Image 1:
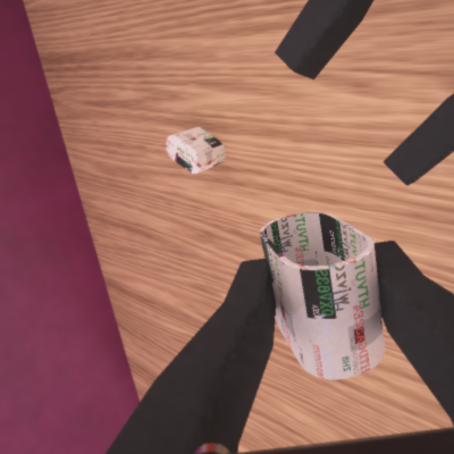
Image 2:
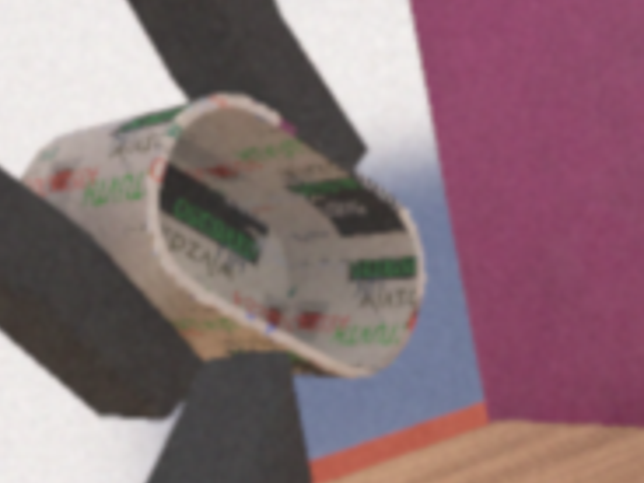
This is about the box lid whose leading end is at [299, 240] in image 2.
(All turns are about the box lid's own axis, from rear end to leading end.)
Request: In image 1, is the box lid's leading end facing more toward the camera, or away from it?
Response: Toward

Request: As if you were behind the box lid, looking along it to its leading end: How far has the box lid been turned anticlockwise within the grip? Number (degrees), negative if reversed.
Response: -19

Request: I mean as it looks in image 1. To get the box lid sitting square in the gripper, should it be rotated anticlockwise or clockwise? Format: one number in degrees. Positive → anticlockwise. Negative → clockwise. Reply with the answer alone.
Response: -19

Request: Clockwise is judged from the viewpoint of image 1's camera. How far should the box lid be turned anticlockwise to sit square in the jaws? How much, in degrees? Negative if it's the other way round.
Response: -19

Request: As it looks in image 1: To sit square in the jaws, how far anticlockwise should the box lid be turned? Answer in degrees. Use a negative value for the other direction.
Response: -19
